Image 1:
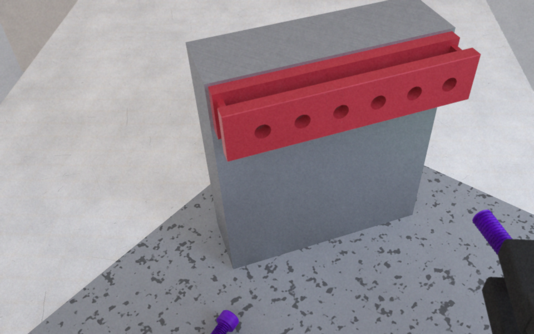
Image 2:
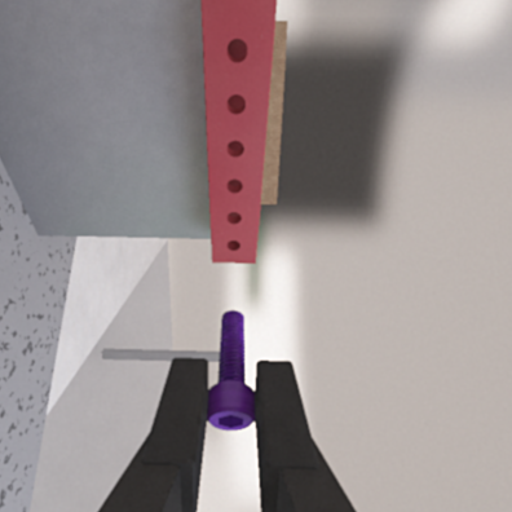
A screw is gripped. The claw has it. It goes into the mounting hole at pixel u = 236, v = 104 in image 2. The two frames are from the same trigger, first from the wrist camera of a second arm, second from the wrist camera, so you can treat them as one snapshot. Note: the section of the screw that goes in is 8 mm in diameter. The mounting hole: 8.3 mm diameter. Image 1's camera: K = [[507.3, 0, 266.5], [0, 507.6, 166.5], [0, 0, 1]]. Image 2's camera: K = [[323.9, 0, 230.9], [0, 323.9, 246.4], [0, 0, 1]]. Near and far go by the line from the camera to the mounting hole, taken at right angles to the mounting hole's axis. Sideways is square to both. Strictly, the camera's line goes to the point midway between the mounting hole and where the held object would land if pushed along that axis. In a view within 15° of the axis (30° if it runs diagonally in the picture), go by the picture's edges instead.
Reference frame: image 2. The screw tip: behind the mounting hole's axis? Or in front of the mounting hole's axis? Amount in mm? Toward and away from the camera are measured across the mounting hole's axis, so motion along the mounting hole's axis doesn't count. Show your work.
Image 2: tip at [233, 317], mounting hole at [236, 104]
Image 1: tip at [481, 216], mounting hole at [302, 121]
Let g be the gap along the axis, d the offset away from image 2's camera, and s the offset to the right in image 2
s ≈ 0.7 mm
In image 2 it looks 64.5 mm out along the axis: 0.3 g + 0.95 d - 0.01 s = 64.5
In image 1 it looks 67.9 mm out along the axis: 0.69 g + 0.3 d - 0.66 s = 67.9
Solving: g = 80.6 mm, d = 42.4 mm
So: 42.4 mm behind

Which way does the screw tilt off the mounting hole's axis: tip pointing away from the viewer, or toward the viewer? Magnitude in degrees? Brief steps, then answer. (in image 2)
Tip at [233, 317]
30 mm back along its center line: [231, 408]
If it were straight, that would be at [231, 411]
The difference has a component of 2.9 px toward the viewer
At about 1.63 px/mm, that's 2.9 / 1.63 = 1.8 mm
Its back end leans asin(1.8 / 30) = 3° that way, so its tip points away from the viewer
So: 3° away
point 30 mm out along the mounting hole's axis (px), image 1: [327, 161]
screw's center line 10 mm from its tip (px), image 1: [496, 235]
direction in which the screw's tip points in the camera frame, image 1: [-0.26, -0.66, 0.71]
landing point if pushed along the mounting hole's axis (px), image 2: [235, 189]
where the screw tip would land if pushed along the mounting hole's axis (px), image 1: [382, 100]
